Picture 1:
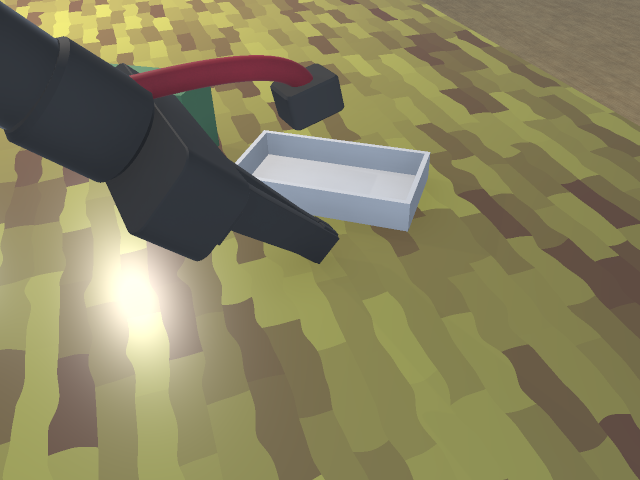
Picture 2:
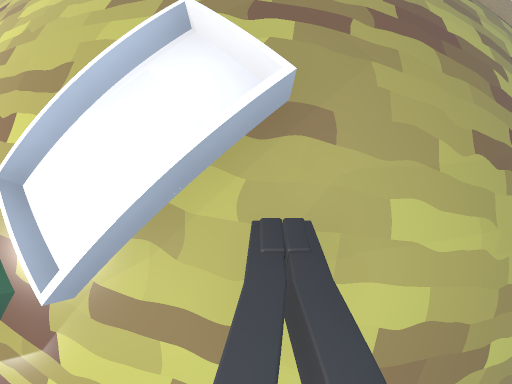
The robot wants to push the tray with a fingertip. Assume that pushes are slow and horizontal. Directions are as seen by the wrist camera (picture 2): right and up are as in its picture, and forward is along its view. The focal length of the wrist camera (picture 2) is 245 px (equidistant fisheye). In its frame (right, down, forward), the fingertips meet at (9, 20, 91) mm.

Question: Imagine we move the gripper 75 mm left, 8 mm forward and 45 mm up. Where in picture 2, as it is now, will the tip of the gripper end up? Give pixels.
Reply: (114, 137)

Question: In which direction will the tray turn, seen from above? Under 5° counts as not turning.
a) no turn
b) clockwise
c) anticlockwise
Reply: a
